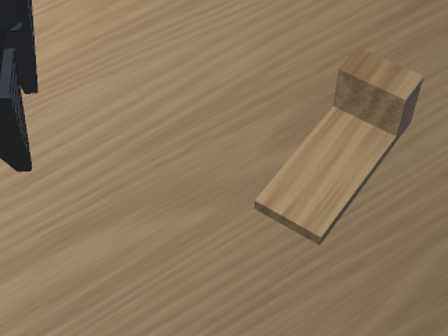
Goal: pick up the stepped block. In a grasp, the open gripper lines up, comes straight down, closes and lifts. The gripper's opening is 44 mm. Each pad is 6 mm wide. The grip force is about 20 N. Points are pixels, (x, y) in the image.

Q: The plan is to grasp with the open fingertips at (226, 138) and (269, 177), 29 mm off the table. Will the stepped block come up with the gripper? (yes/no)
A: no
